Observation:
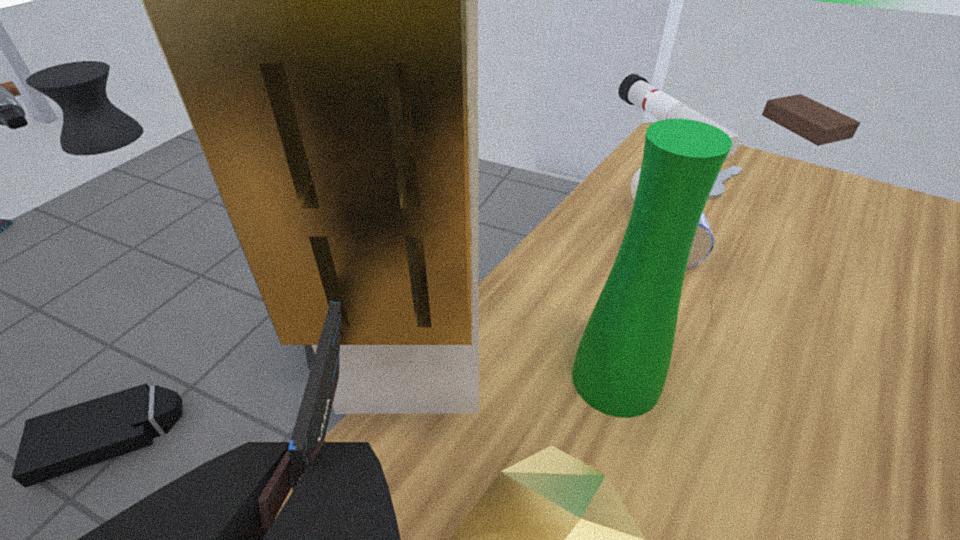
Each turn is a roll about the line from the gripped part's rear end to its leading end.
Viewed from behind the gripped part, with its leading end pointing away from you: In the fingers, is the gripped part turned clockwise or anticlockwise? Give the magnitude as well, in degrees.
11.1 deg clockwise
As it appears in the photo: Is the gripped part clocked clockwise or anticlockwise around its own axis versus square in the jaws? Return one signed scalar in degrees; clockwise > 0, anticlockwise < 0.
11.1
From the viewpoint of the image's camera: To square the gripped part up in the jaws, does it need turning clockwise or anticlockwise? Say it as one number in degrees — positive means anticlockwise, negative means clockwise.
11.1
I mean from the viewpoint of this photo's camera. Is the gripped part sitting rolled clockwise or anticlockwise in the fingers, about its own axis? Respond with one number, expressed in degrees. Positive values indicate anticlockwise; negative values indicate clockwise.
-11.1
